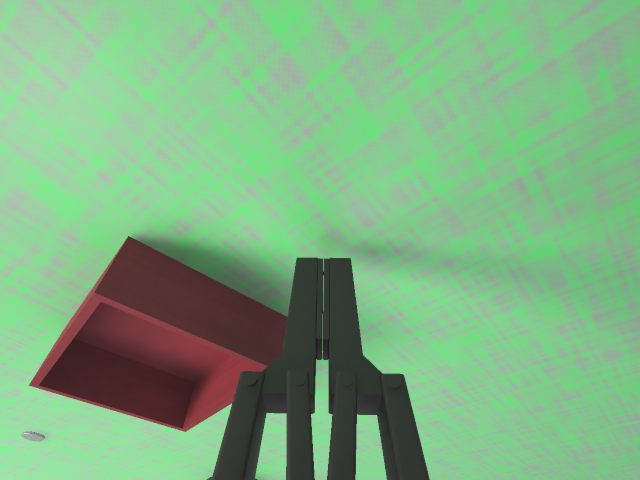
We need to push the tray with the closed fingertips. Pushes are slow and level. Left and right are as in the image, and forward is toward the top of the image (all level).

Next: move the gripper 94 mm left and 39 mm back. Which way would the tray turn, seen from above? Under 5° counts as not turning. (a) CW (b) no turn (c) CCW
c

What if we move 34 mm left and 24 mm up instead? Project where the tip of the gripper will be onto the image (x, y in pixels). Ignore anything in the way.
(236, 312)

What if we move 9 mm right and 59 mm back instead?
(339, 343)

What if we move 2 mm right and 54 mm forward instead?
(329, 161)

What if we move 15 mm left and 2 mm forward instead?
(288, 265)
